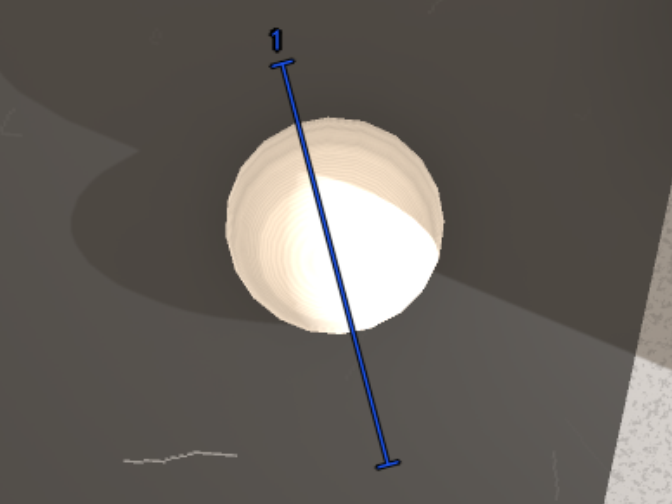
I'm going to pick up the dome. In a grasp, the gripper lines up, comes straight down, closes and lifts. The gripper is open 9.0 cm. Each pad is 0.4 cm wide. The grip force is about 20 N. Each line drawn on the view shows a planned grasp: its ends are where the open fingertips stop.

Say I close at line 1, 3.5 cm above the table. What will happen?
The fingers miss it, and close on air.
